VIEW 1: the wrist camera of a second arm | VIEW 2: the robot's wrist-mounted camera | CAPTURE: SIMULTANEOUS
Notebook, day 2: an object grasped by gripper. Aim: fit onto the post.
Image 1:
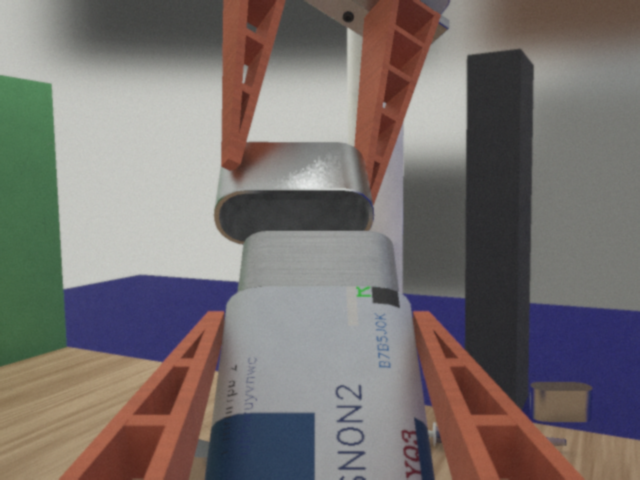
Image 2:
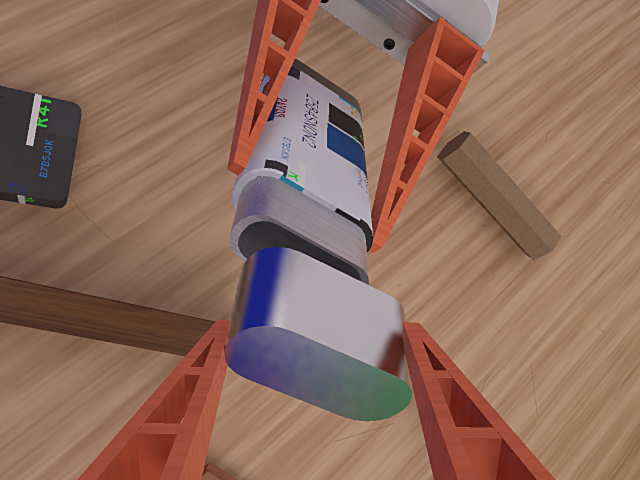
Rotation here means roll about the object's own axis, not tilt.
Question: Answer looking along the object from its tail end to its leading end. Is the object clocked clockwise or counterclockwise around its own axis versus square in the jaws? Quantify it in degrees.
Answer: Clockwise, 31 degrees
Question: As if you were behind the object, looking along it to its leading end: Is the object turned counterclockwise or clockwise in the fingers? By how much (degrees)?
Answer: Clockwise, 31 degrees
